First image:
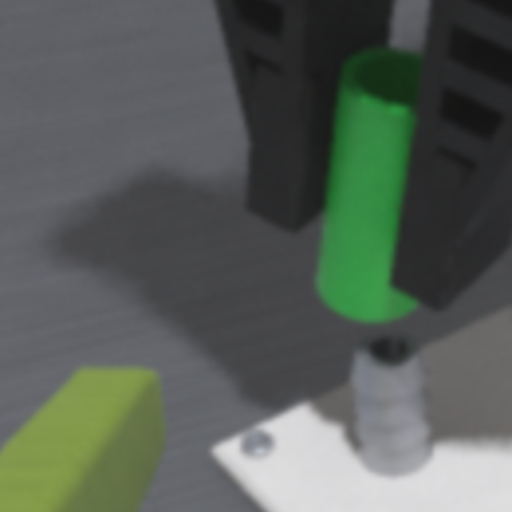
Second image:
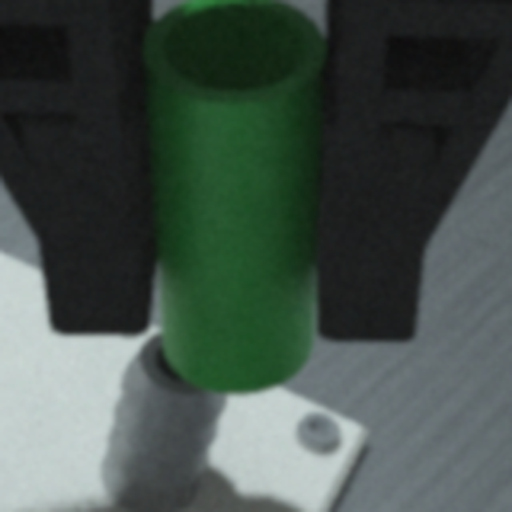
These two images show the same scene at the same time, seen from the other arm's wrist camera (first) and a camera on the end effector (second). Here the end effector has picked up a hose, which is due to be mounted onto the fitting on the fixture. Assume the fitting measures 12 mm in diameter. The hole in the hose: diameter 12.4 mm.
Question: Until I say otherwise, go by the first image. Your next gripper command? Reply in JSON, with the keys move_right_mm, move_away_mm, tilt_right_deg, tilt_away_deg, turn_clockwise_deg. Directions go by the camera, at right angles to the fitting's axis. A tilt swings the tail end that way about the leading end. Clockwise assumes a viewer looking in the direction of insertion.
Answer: {"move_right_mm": 2.1, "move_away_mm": -5.1, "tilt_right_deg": -10, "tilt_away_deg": 7, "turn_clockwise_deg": 0}
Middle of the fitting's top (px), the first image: x=387, y=348
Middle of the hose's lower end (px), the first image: x=369, y=287
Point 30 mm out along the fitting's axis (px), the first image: x=374, y=179
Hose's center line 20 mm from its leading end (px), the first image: x=384, y=183
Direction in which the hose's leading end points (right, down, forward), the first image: [-0.19, 0.76, 0.62]
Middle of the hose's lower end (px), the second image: x=238, y=338
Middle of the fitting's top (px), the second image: x=182, y=361
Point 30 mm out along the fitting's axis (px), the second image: x=238, y=158
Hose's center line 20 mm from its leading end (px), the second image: x=237, y=198
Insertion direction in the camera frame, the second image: [-0.25, 0.68, 0.69]
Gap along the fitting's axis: 8.1 mm
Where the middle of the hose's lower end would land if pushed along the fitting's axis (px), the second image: x=223, y=387
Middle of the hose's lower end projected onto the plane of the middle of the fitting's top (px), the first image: x=372, y=329
